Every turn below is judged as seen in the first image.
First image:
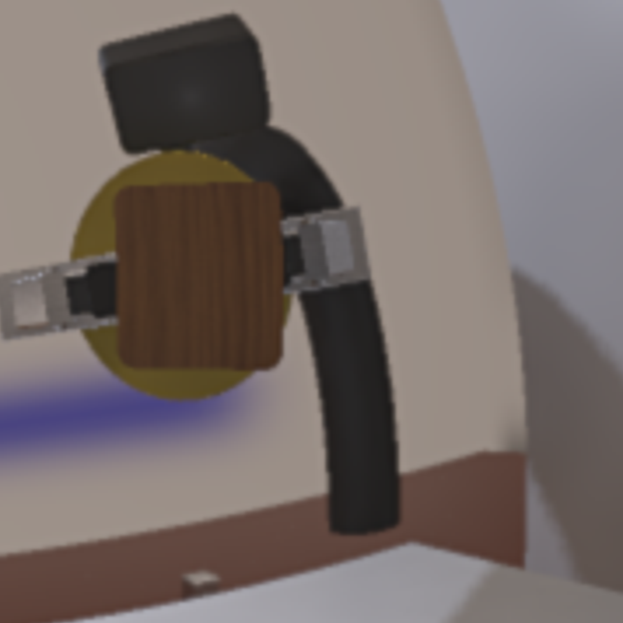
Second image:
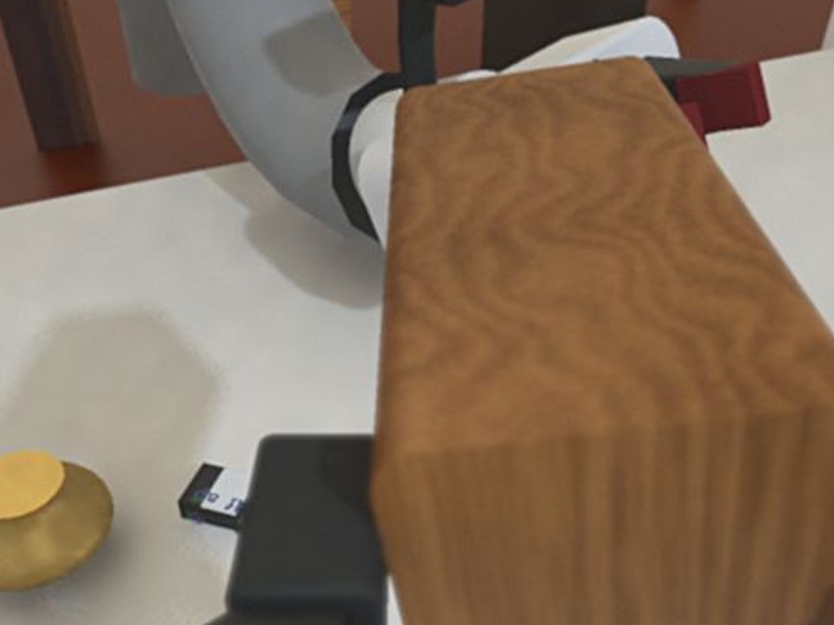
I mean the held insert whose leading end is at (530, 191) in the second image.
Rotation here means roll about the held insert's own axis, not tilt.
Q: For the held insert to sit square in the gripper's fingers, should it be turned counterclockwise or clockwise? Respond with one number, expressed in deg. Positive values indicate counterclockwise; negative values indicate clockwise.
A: 9
